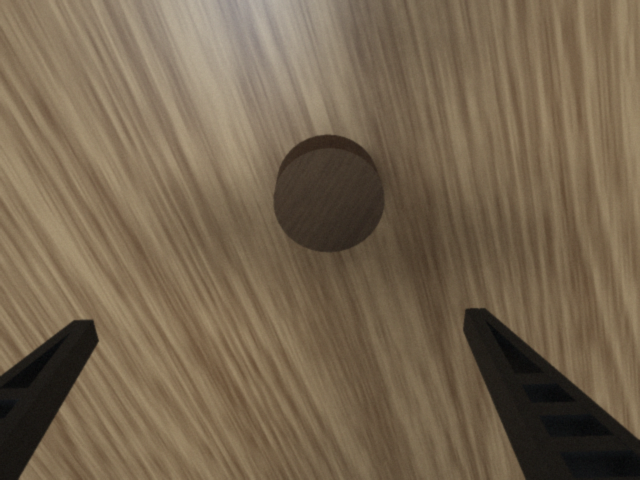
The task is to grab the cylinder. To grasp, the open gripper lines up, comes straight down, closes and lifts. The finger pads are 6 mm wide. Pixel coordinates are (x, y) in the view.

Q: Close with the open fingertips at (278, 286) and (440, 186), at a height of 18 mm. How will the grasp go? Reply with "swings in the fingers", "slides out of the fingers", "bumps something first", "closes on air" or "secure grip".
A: slides out of the fingers
